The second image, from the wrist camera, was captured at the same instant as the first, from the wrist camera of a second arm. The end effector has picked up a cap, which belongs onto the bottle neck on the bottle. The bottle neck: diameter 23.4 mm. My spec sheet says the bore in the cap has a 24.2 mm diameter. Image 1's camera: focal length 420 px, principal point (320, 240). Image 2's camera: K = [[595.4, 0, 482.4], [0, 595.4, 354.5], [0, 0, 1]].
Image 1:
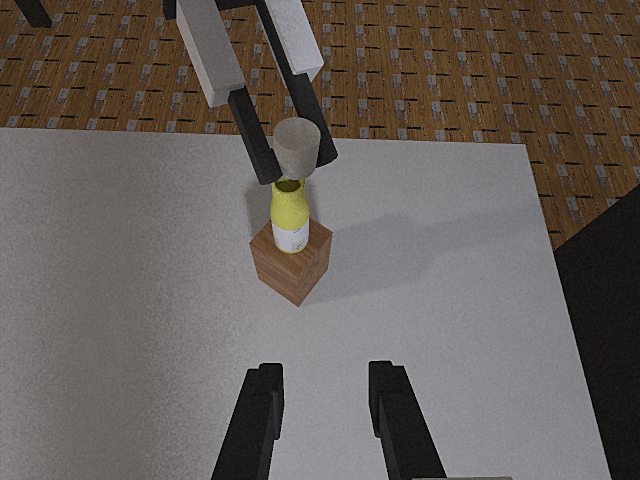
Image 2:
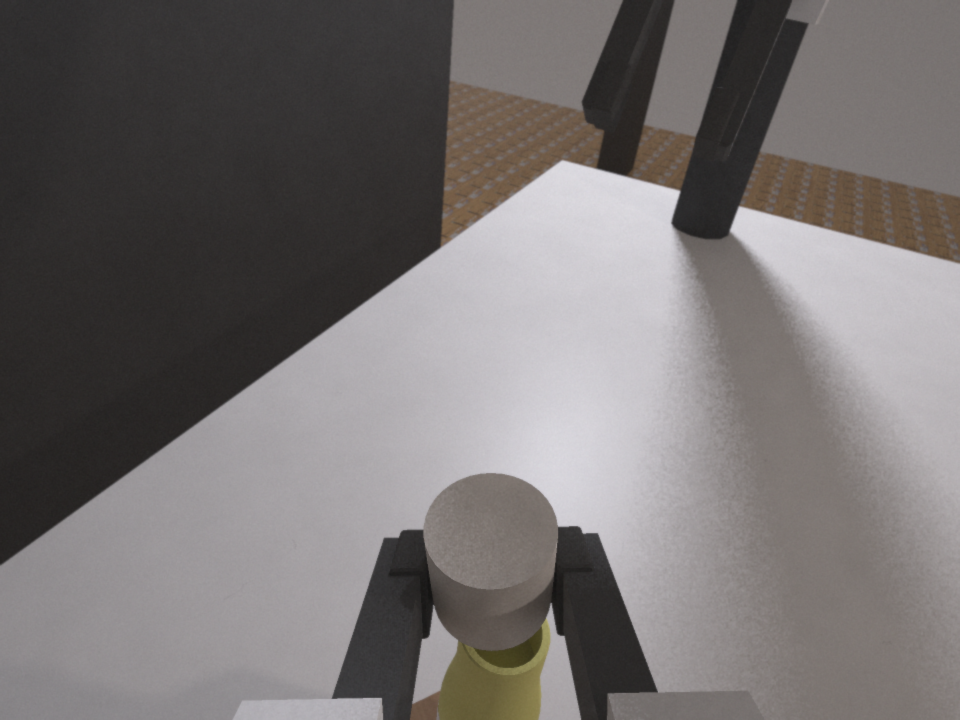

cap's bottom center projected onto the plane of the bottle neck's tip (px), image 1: (295, 178)
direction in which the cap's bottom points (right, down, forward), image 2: [0.02, 0.77, 0.64]
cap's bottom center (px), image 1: (294, 163)
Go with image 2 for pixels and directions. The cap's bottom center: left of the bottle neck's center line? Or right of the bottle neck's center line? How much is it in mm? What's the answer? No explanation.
left, 5.1 mm
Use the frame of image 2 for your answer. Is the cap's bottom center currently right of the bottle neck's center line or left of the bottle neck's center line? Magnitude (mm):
left, 5.1 mm
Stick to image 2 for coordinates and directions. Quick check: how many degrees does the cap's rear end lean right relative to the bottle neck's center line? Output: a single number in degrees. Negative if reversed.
-6
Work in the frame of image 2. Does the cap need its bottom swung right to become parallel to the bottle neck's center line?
no
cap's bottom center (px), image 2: (492, 590)
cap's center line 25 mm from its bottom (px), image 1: (297, 135)
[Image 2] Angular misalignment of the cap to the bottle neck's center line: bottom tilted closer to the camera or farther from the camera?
farther
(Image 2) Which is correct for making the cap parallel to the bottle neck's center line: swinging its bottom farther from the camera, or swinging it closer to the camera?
closer
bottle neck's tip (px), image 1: (288, 180)
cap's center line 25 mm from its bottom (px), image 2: (490, 530)
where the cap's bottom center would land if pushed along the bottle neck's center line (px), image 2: (485, 627)
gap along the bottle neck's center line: 17.2 mm
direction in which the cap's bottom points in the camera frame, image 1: [-0.11, 0.52, 0.85]
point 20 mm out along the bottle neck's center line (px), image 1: (287, 163)
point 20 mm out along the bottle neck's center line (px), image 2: (515, 586)
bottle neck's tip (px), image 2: (505, 629)
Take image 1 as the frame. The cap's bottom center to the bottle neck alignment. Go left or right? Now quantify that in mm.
left, 4.8 mm
